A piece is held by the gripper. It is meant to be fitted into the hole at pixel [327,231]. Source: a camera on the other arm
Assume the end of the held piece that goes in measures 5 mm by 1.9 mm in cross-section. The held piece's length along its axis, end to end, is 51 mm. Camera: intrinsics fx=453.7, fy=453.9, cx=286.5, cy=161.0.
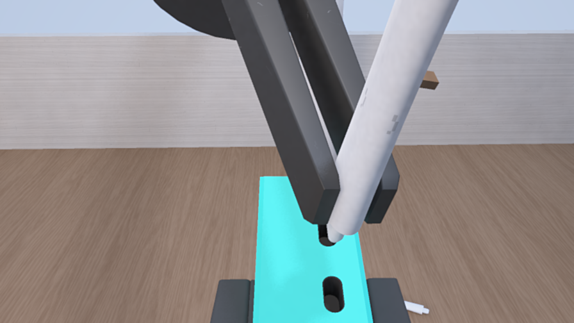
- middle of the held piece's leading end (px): (333, 230)
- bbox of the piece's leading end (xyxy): [326, 219, 339, 242]
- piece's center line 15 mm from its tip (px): (366, 145)
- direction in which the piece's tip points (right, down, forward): [-0.19, 0.73, 0.66]
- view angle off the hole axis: 40 degrees
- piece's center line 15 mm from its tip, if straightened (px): (342, 143)
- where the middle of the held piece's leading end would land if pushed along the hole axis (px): (328, 278)

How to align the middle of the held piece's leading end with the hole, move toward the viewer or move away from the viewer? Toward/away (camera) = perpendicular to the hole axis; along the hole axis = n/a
away

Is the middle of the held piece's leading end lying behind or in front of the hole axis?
in front

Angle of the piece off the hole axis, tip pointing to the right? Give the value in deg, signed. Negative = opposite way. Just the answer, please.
-11

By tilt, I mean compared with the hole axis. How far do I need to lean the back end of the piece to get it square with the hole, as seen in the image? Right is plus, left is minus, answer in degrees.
-11°

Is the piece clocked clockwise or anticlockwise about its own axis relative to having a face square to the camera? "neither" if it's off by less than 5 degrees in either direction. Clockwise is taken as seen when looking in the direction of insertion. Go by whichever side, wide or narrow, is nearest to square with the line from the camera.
anticlockwise

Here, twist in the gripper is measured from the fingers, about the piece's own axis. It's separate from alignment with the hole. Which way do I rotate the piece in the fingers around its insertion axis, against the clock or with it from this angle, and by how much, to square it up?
Against the clock, 9°

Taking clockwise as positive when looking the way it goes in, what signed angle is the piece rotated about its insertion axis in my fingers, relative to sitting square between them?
9°
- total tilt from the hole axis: 11 degrees
